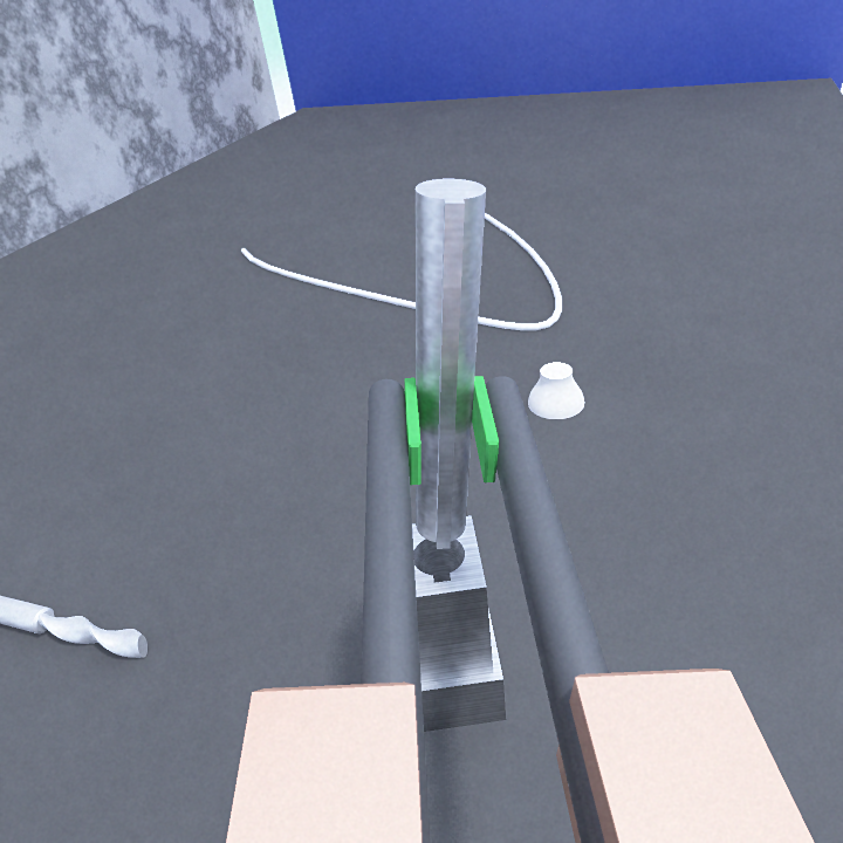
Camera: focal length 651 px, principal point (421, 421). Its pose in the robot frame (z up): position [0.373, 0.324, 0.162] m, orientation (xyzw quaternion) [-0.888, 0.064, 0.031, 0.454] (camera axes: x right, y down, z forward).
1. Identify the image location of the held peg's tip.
(440, 524)
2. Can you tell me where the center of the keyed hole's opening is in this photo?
(438, 554)
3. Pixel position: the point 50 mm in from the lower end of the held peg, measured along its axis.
(446, 325)
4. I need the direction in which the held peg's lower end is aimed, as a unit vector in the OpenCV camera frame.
[0.00, 0.81, 0.58]
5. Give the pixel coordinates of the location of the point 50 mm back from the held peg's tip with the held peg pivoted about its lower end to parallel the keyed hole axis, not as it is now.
(414, 327)
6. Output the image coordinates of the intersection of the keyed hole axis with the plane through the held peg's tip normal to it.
(435, 534)
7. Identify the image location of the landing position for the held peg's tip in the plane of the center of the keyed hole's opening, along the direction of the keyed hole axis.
(443, 544)
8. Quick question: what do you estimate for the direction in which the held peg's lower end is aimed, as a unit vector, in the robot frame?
[-0.12, 0.00, -0.99]
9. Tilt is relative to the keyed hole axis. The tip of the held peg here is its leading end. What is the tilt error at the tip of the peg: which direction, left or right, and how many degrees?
Left, 7°
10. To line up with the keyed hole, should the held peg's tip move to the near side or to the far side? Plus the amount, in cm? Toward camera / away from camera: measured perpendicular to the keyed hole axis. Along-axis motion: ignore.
near side, 0.3 cm
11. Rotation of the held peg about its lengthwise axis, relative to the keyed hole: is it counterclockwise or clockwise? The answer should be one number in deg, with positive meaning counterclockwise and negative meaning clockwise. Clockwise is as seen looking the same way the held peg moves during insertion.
-2
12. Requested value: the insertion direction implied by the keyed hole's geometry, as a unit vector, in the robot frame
[0.00, 0.00, -1.00]
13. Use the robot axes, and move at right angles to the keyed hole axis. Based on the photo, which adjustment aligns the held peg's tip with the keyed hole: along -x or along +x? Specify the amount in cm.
-x, 0.1 cm
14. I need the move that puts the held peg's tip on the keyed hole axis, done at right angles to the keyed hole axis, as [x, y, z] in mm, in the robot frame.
[-1.4, -2.8, 0.0]
